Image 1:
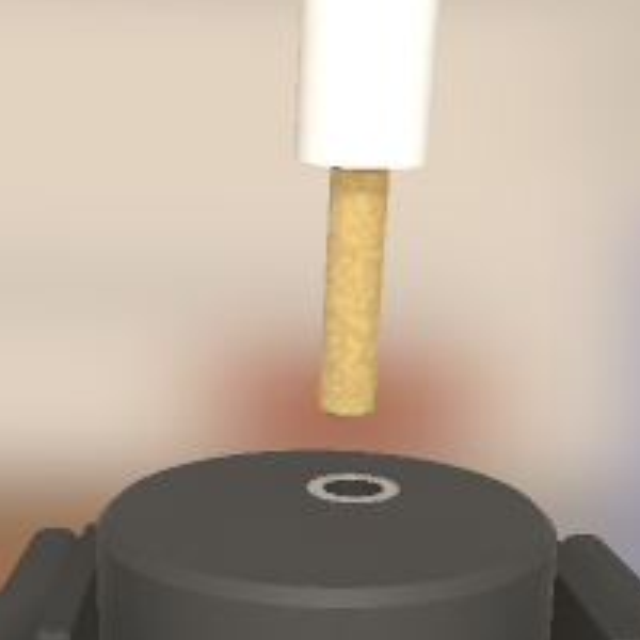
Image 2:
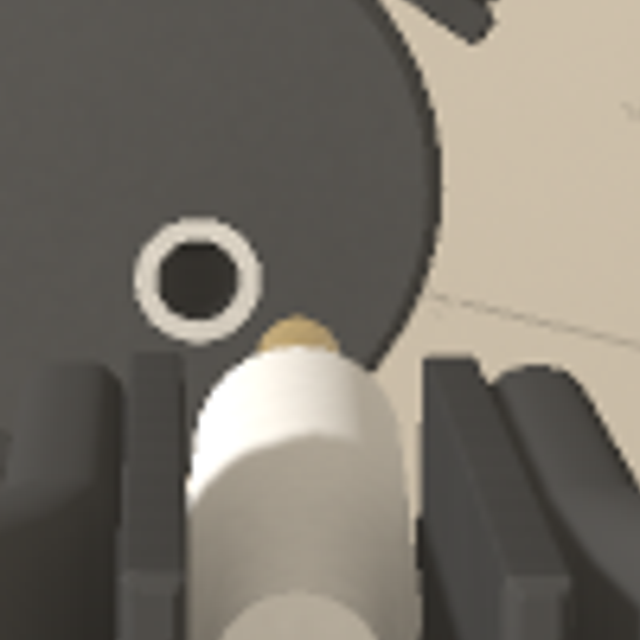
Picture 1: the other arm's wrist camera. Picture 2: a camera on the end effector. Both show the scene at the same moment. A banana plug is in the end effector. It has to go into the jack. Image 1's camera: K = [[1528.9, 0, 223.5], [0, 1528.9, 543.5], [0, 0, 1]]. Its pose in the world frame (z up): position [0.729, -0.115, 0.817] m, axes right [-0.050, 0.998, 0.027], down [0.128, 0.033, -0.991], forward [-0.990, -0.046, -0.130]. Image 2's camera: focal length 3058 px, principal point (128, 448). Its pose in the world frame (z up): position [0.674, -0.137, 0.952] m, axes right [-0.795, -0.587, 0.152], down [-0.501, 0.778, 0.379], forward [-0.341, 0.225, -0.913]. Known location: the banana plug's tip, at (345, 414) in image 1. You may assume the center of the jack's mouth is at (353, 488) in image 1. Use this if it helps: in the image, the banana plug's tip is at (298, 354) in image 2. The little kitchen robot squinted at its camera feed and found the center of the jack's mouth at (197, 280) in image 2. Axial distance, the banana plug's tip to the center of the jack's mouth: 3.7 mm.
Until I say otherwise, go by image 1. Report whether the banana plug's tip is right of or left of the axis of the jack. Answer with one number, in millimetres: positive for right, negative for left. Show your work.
Tip at (345, 414), jack at (353, 488)
Gap along the axis ≈ 3.7 mm
Pushed straight in, it lands at (344, 464)
Its miss has a component of 9.6 px left
Scale that way ≈ 14.11 px/mm
Offset = 9.6 / 14.11 = 0.7 mm
Answer: -0.7

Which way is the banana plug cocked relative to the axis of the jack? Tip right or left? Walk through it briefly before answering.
Tip at (345, 414)
20 mm back along its center line: (362, 128)
If it were straight, that would be at (353, 127)
The difference has a component of 8.7 px right
At about 14.87 px/mm, that's 8.7 / 14.87 = 0.6 mm
Its rear end leans asin(0.6 / 20) = 2° that way, so its tip points left
Answer: Left

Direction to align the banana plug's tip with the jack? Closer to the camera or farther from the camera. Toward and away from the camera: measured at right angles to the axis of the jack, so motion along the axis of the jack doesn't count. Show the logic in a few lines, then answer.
Tip at (345, 414), jack at (353, 488)
Gap along the axis ≈ 3.7 mm
Pushed straight in, it lands at (344, 464)
Its miss has a component of 23.8 px farther from the camera
Scale that way ≈ 4.13 px/mm
Offset = 23.8 / 4.13 = 5.8 mm
Answer: Closer

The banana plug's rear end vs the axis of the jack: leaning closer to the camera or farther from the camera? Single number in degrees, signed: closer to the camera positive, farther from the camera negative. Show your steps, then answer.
If it were straight, the banana plug would be seen about 75° from end-on
It's seen about 73° from end-on
Its rear end leans 75 - 73 = 2° closer to the camera, so its tip points farther from the camera
Answer: 2

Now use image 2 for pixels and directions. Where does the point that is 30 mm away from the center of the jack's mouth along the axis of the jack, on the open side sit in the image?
(205, 425)

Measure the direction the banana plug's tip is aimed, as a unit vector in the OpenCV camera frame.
[0.05, -0.26, 0.97]

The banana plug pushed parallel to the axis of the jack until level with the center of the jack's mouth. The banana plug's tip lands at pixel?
(295, 338)
